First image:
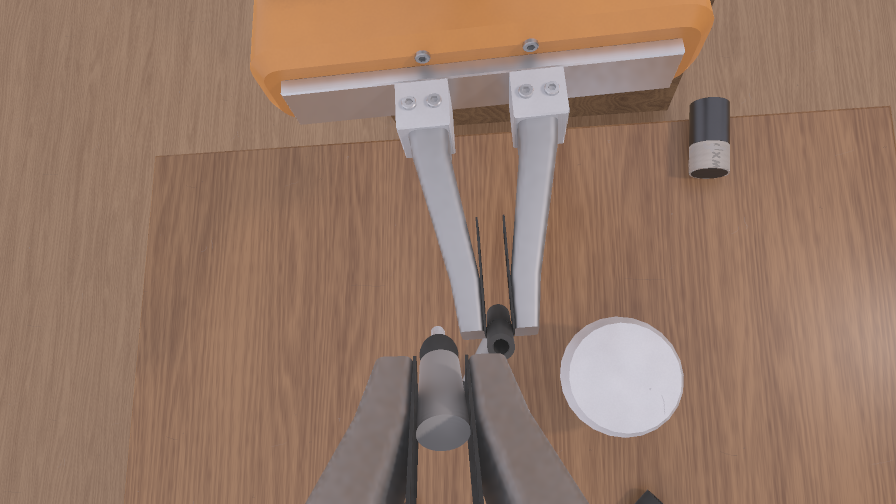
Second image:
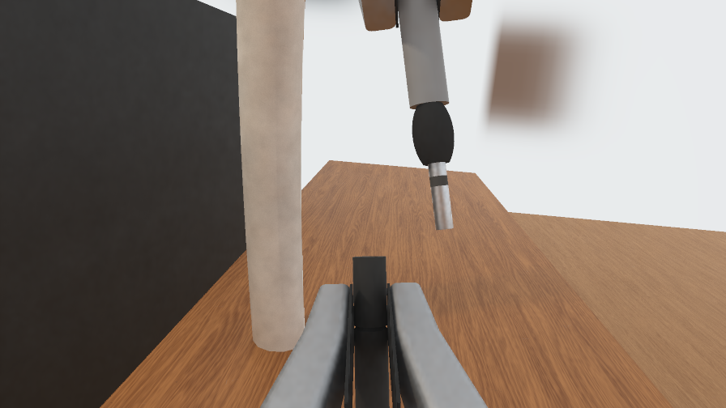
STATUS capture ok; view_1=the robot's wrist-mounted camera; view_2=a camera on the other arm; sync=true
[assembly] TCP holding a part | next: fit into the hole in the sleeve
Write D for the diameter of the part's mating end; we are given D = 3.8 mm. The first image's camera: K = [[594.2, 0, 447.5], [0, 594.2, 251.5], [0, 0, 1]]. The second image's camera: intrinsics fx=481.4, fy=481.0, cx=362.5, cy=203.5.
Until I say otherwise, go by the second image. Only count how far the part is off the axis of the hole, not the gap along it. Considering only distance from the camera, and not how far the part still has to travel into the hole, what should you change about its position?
Move it farther from the camera

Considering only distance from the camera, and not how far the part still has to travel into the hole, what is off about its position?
It is too close to the camera

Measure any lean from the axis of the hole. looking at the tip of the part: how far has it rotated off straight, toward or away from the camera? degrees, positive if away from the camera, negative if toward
+2°

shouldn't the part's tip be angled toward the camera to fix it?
yes

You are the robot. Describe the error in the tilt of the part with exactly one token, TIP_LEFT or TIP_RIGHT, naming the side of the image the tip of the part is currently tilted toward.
TIP_RIGHT

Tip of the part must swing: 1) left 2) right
1

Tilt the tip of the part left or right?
Left

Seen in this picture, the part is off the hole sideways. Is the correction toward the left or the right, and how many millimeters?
Toward the left, 16.6 mm

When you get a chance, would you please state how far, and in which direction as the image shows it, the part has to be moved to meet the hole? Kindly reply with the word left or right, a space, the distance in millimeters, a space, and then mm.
left 16.6 mm
